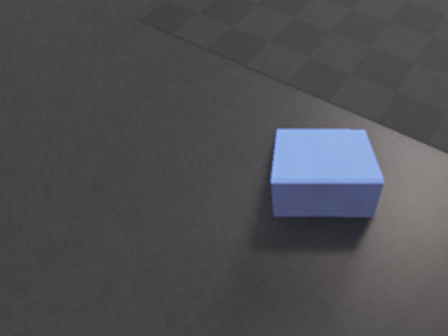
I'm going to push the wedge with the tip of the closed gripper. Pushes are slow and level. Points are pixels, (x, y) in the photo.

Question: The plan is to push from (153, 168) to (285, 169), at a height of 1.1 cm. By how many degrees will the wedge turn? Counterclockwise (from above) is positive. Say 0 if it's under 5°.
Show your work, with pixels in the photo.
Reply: In the photo, it goes mostly right.
The center of mass is at (323, 171).
The push's line passes through the center of mass.
Pushing right, through the center of mass, slides it with almost no turn.
Answer: 0
